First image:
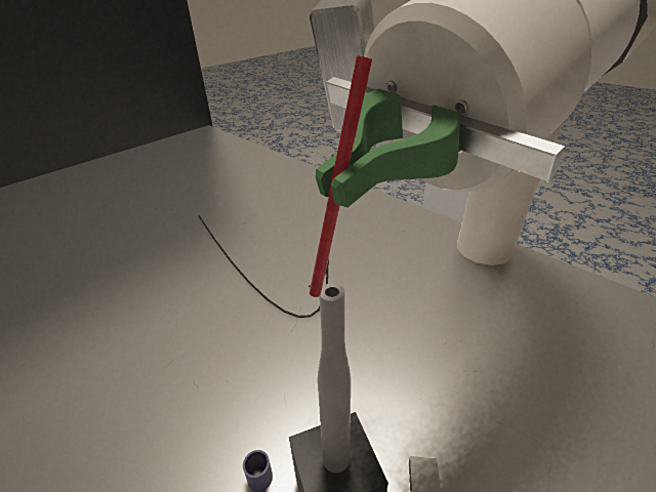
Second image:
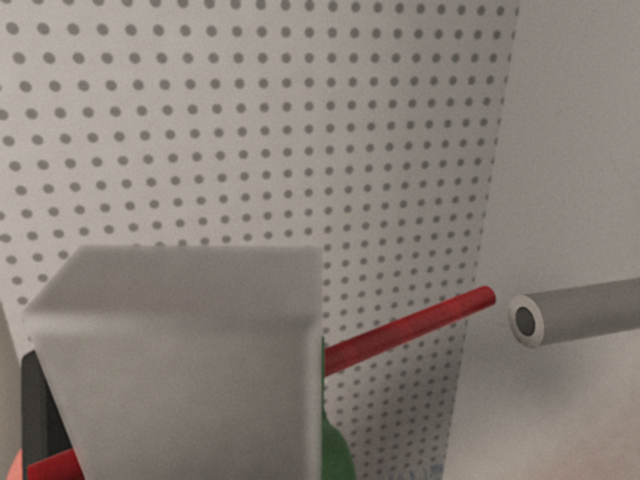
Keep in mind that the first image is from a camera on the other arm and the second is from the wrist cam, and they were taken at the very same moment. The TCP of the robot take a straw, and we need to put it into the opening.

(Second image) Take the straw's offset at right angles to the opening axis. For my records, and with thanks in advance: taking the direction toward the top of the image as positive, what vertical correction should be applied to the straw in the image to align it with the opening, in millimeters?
-6.8 mm
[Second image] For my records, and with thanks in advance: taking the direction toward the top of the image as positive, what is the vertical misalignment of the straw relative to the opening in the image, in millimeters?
+6.8 mm
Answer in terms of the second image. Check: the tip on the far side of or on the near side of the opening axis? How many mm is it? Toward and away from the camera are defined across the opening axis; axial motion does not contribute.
far side, 5.9 mm
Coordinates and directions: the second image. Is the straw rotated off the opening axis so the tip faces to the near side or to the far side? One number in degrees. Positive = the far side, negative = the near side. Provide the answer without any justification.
+9.1
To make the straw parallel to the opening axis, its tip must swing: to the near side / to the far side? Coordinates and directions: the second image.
near side
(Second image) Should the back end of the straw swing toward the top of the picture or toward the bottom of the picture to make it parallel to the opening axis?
up
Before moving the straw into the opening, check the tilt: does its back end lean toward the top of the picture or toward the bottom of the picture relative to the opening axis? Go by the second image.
down
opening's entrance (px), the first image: [332, 291]
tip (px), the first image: [314, 293]
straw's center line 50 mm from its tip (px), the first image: [337, 184]
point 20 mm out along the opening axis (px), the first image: [331, 256]
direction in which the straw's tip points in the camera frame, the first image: [-0.19, 0.86, 0.47]
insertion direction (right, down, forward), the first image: [0.02, 0.81, 0.59]
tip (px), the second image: [487, 295]
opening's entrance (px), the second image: [525, 321]
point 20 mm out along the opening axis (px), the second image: [442, 335]
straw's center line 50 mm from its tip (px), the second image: [294, 375]
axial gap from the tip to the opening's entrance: 3.9 mm
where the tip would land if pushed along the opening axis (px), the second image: [502, 293]
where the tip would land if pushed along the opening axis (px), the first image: [315, 300]
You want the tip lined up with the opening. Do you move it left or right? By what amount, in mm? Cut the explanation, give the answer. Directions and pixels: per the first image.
right, 7.7 mm
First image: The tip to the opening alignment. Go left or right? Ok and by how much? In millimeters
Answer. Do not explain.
right, 7.7 mm
